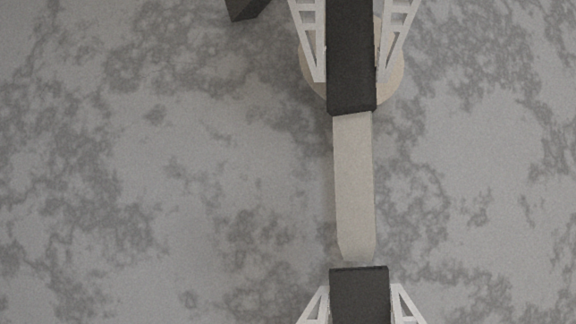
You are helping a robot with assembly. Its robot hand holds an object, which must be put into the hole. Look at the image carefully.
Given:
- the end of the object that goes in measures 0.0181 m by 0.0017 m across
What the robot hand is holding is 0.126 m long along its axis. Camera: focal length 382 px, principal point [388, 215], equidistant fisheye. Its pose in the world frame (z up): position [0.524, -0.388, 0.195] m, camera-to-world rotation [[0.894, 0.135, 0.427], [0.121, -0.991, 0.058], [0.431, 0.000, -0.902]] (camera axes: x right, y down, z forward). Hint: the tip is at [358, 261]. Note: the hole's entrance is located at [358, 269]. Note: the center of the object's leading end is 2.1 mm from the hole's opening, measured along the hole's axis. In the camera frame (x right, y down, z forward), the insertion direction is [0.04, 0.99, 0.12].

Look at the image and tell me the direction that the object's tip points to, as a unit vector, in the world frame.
[0.19, -0.98, -0.02]

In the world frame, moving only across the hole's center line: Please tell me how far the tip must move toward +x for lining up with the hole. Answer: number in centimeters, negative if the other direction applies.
-0.2

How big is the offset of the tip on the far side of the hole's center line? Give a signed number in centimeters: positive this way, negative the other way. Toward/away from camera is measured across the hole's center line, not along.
0.6

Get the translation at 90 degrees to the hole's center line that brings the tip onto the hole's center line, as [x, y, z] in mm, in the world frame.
[-2.1, -1.0, 5.6]

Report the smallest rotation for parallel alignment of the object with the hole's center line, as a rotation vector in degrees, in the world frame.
[4, 1, 2]

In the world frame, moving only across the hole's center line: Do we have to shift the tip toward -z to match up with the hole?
No

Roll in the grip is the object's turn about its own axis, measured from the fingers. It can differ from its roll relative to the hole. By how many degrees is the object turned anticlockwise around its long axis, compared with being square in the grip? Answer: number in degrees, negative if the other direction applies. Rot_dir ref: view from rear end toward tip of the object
-28

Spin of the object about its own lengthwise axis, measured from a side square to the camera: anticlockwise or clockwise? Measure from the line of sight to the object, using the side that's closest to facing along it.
Clockwise

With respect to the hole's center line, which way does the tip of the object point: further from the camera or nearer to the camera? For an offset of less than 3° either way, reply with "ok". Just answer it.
Nearer

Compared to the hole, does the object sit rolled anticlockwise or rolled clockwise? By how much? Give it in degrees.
28° clockwise

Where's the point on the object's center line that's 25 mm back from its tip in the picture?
[355, 202]

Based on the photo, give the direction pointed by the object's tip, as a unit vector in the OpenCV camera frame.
[0.05, 1.00, 0.04]

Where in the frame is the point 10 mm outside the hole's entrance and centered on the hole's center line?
[357, 245]

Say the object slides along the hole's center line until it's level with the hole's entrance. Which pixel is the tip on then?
[358, 265]

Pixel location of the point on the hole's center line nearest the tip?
[358, 264]
